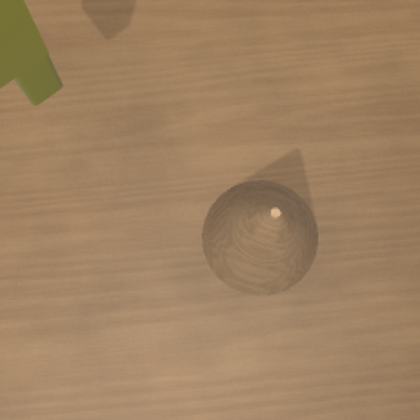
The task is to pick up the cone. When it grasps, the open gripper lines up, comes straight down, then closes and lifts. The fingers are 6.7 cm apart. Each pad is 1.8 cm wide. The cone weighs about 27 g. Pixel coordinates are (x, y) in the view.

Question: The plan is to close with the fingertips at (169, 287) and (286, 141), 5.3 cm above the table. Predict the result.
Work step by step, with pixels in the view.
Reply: Way in: clear.
The fingers overlap it by 1.1 cm from their tips.
They only catch its edge, so the first finger pushes it aside.
Answer: A finger catches its edge, and pushes it aside.
